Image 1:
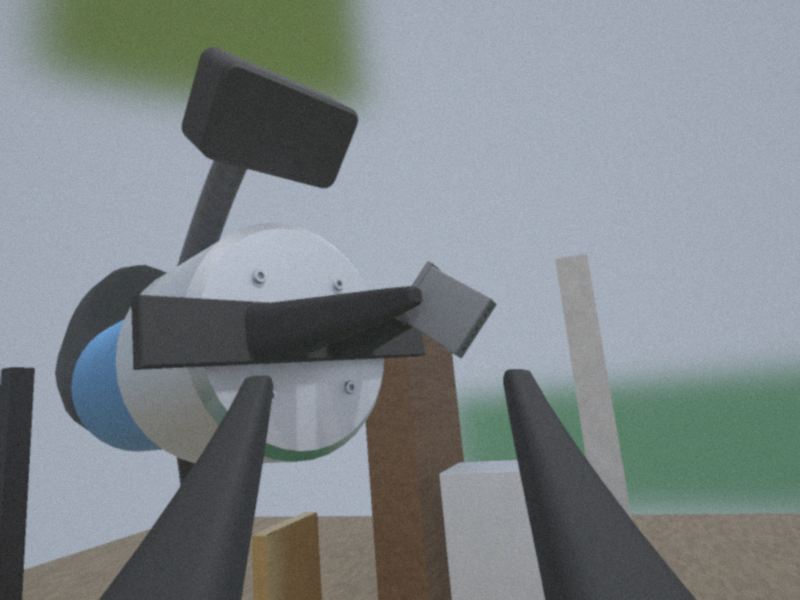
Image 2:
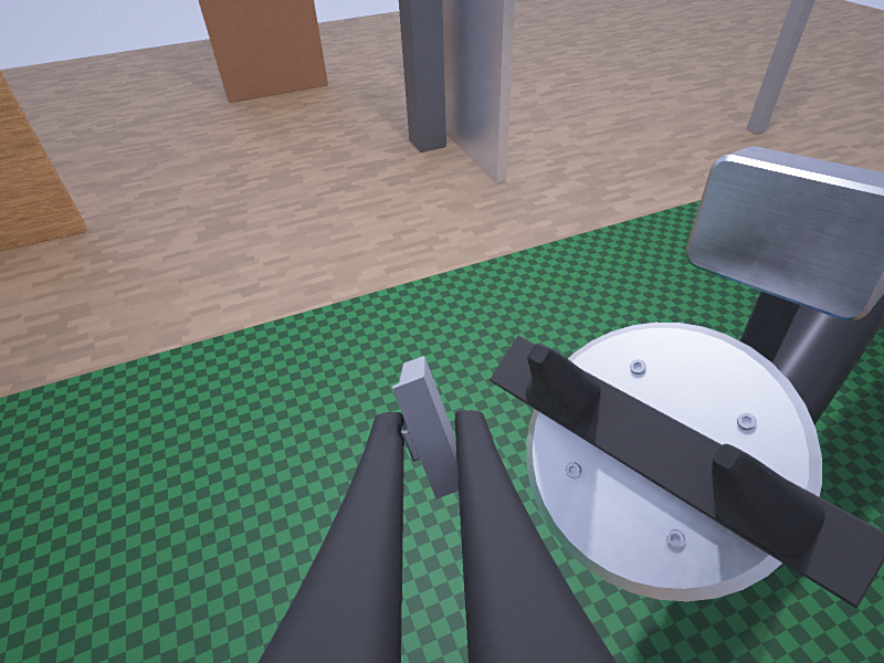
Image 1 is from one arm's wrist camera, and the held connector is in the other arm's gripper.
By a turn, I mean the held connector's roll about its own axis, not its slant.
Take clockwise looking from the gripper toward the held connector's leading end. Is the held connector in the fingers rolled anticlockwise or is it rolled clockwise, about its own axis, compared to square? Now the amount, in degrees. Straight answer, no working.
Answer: anticlockwise, 19°
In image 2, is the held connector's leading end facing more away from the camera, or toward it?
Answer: away
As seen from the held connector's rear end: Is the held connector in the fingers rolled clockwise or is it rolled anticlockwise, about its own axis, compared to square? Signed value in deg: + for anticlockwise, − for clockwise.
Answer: 19
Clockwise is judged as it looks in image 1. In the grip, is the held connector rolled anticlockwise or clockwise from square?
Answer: clockwise
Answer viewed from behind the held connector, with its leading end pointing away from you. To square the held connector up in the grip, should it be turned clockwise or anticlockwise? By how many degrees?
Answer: clockwise, 19°
